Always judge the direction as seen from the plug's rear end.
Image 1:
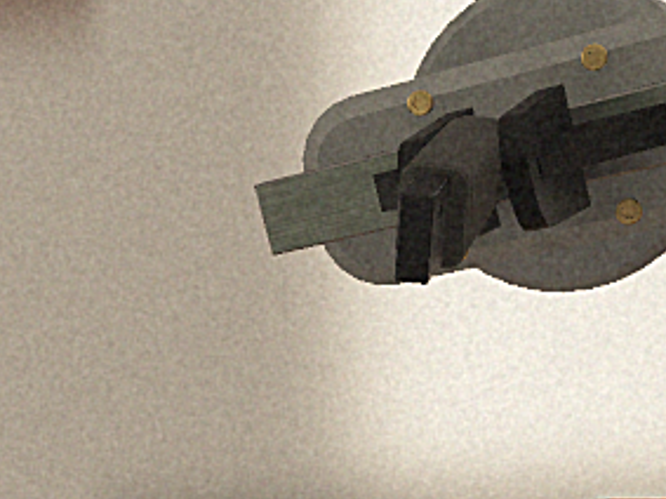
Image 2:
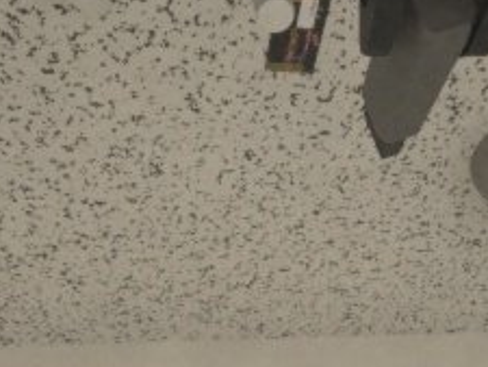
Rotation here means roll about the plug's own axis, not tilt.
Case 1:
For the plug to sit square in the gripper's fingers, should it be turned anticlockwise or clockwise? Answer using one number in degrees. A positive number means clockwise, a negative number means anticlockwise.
+20

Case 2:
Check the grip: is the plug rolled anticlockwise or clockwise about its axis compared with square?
Anticlockwise

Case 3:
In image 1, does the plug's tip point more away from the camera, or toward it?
Toward
